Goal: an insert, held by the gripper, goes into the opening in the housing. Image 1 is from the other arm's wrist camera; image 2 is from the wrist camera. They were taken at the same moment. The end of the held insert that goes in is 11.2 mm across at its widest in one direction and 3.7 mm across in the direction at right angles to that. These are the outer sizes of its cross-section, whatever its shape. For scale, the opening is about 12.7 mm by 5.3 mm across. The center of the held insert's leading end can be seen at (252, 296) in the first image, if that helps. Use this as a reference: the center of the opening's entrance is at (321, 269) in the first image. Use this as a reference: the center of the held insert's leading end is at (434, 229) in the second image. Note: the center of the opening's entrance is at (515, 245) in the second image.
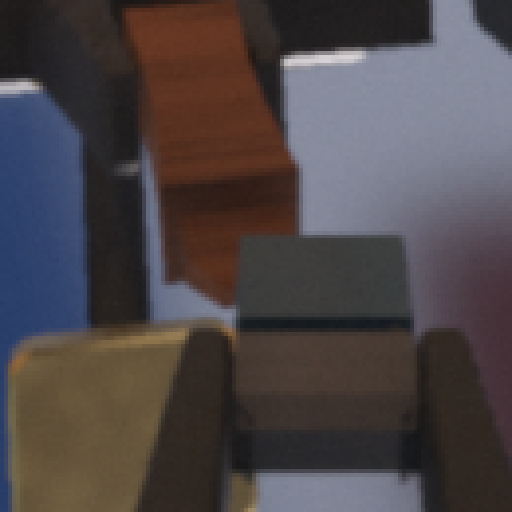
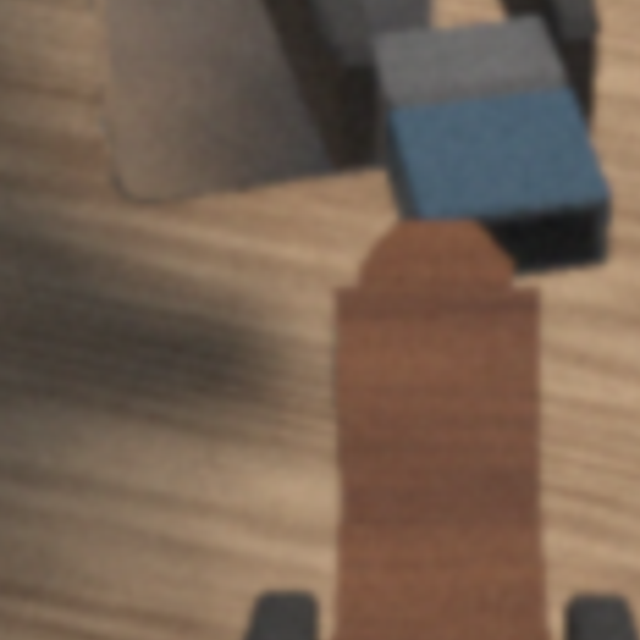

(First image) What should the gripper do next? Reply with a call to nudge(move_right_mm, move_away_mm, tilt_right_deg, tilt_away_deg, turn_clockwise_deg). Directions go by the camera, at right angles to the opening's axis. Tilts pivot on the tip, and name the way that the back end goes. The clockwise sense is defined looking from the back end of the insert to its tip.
nudge(6.5, -3.5, 11, 0, 0)
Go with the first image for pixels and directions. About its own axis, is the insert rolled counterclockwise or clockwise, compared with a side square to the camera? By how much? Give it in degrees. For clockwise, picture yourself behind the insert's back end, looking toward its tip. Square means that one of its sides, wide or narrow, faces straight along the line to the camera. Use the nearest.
Counterclockwise, 13.3°
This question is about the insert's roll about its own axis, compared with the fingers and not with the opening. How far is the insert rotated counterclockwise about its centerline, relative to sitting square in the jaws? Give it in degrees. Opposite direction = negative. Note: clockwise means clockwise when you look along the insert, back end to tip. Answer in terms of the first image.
0.0
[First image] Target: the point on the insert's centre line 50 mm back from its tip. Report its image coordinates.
(184, 59)
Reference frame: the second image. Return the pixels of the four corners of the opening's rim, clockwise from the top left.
(434, 230), (598, 208), (594, 260), (433, 282)
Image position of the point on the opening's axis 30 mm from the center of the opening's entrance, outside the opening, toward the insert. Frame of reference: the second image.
(626, 574)
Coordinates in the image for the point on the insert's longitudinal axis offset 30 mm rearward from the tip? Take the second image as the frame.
(438, 568)
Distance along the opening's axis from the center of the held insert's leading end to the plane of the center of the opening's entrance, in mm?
1 mm
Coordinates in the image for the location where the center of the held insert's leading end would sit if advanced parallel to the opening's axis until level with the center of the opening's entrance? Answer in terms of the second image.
(433, 223)
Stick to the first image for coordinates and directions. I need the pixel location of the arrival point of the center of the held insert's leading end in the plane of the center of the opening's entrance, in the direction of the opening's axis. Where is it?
(252, 301)
